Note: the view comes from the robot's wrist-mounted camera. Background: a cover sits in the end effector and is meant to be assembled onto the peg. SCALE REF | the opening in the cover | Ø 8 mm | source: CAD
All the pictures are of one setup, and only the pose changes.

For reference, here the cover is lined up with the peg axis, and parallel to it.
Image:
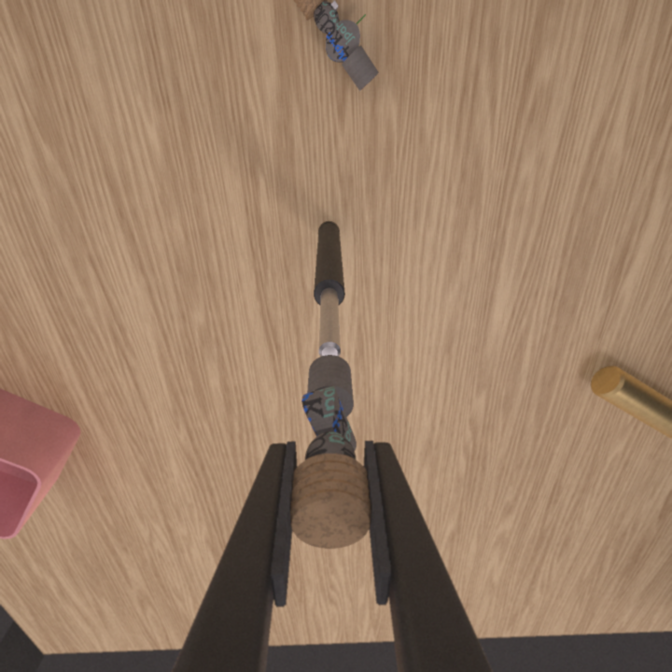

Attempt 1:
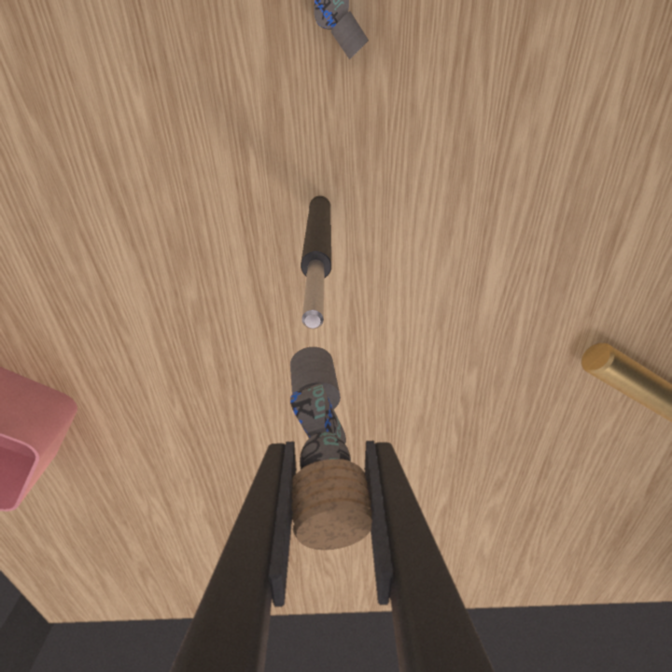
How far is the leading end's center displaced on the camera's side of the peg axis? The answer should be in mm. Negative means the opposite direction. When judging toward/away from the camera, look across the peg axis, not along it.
-3.8
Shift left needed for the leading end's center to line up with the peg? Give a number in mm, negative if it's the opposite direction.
0.5
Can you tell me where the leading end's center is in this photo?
(311,363)
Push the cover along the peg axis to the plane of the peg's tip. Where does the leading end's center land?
(313,331)
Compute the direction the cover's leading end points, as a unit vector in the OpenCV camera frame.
[-0.14, -0.59, 0.80]
